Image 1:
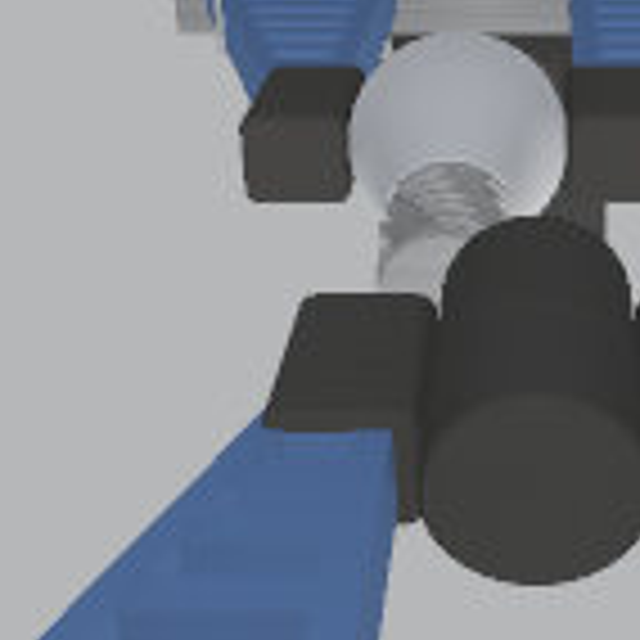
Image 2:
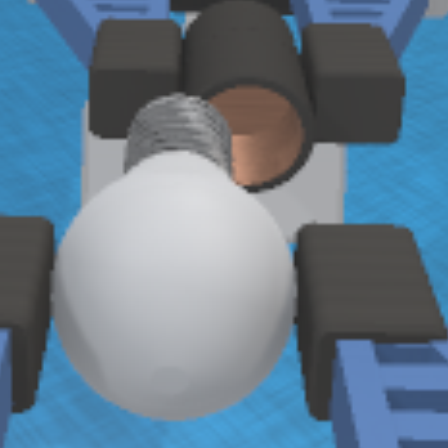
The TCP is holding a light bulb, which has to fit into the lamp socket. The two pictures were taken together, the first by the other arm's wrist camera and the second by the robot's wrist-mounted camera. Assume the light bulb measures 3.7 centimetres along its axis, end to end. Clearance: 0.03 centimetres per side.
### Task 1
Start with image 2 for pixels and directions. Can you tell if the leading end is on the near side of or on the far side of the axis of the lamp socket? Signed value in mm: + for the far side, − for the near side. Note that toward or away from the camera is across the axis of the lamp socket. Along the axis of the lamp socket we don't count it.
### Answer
-1

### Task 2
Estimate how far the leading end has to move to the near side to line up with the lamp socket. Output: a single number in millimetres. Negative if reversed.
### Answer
-1

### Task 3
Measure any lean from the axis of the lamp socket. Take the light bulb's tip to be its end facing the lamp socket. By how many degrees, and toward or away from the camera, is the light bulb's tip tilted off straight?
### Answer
4 degrees, toward the camera.

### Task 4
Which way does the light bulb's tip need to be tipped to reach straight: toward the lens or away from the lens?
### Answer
Away from the lens, by 4°.

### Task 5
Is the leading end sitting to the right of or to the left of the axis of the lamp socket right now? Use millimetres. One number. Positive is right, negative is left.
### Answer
-8

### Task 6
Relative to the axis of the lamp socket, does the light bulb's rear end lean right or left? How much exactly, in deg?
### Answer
1° left
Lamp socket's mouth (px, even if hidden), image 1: [536, 295]
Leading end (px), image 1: [444, 291]
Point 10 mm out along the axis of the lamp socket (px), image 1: [536, 235]
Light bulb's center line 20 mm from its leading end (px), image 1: [455, 169]
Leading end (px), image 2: [179, 137]
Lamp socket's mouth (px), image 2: [247, 136]
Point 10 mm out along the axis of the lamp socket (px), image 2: [252, 181]
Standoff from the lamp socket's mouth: 1 mm
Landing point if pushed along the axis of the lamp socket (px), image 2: [179, 135]
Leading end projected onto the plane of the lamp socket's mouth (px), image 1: [443, 295]

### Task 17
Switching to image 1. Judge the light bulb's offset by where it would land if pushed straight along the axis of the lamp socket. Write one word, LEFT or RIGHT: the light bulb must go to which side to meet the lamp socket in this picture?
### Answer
RIGHT

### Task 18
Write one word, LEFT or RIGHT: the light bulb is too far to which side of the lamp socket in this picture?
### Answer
LEFT
